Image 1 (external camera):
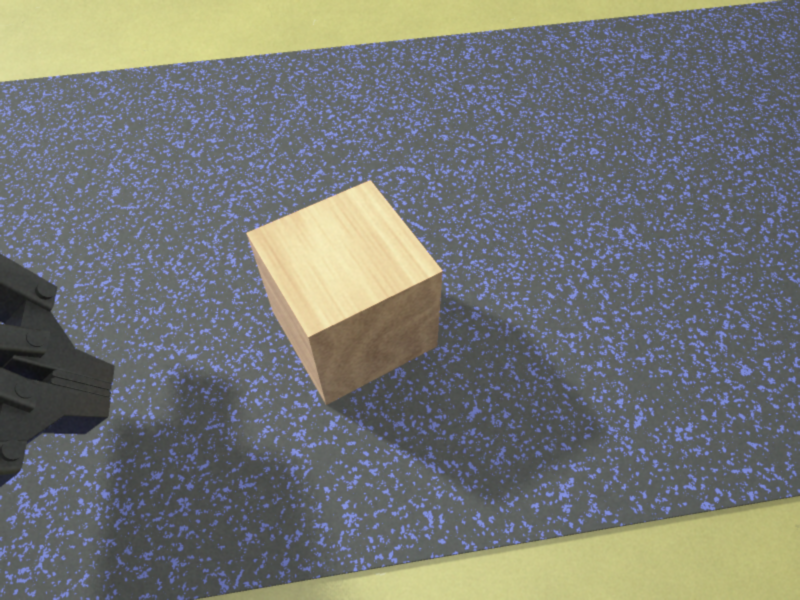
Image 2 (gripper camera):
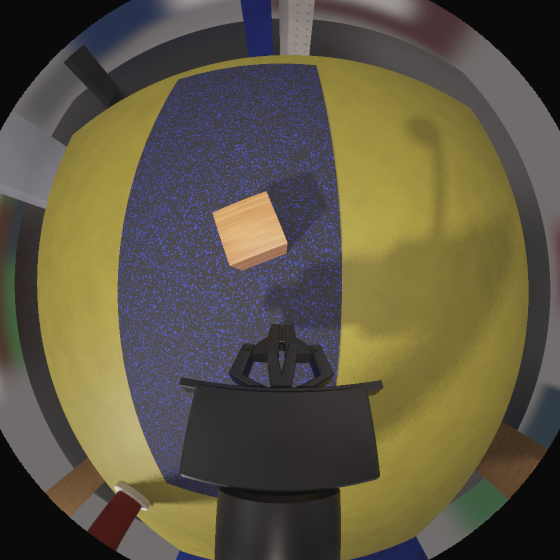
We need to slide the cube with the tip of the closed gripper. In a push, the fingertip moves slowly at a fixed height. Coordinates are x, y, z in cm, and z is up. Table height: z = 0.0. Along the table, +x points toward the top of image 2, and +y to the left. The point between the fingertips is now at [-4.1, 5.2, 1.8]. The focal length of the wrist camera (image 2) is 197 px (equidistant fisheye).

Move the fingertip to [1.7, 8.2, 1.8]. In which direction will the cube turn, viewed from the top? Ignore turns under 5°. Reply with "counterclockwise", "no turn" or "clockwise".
clockwise

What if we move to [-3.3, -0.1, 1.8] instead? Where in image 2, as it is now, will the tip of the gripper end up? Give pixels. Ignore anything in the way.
[350, 316]

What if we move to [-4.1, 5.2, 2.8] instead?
[282, 332]
